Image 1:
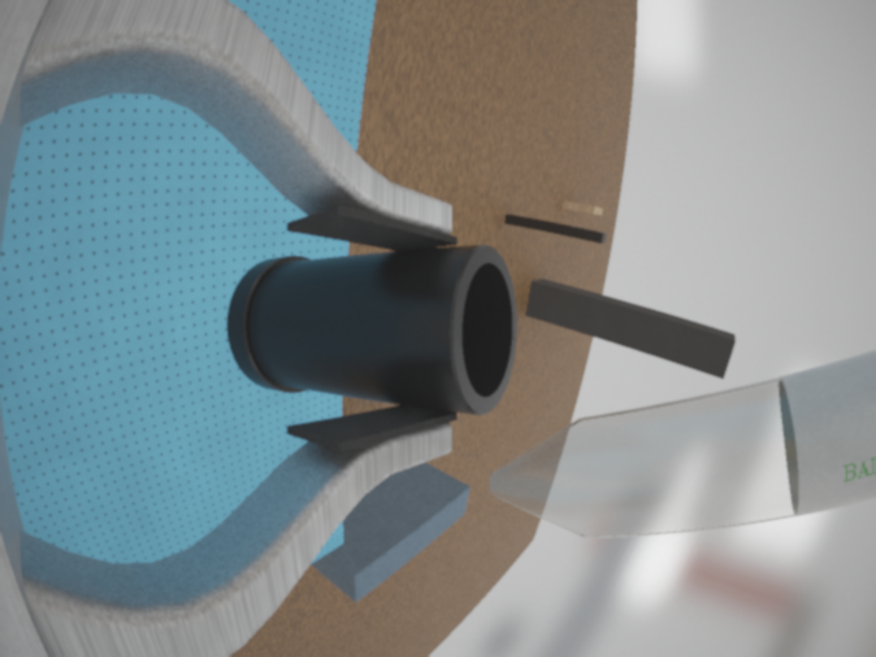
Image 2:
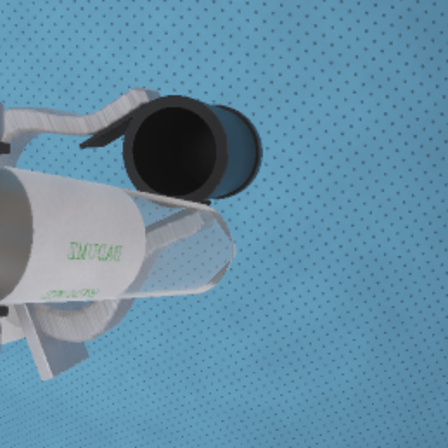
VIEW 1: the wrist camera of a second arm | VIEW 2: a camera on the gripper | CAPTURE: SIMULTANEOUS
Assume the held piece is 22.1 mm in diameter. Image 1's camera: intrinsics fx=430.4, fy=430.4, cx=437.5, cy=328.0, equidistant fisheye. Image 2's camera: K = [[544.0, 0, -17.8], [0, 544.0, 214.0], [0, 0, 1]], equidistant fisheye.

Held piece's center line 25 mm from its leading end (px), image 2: [180, 247]
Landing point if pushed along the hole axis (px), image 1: [491, 482]
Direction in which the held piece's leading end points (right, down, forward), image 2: [0.79, 0.08, 0.61]

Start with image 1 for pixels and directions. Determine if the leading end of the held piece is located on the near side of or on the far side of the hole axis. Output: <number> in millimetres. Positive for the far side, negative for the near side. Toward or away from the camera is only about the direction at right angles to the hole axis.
9.9

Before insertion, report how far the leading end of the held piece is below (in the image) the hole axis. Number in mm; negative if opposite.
29.5

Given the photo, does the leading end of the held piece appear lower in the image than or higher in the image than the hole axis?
Lower
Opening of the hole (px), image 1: [491, 330]
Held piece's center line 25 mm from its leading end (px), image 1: [616, 474]
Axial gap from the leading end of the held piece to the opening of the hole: 1.2 mm
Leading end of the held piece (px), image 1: [496, 483]
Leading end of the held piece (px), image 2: [227, 250]
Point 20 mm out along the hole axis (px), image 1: [598, 333]

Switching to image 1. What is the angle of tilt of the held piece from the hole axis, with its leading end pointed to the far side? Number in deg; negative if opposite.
13

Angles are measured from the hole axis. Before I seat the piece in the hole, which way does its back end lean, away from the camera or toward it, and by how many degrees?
Toward the camera, by 13 degrees.
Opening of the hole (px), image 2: [173, 151]

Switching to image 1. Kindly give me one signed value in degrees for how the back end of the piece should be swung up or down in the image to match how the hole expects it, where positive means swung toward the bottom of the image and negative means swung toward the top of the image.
+13°

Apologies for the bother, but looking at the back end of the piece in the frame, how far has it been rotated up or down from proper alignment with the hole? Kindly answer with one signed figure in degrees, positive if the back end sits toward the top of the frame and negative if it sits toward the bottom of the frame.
+13°
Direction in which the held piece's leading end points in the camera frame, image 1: [-0.76, 0.24, 0.61]
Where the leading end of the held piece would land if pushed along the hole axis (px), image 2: [228, 249]
